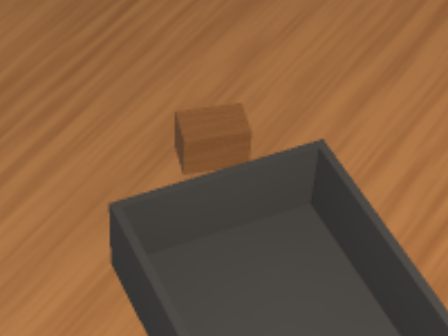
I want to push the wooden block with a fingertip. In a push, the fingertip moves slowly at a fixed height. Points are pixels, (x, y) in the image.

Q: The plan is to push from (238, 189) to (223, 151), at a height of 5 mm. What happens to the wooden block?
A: It slides, and turns counterclockwise by about 40° (seen from above).
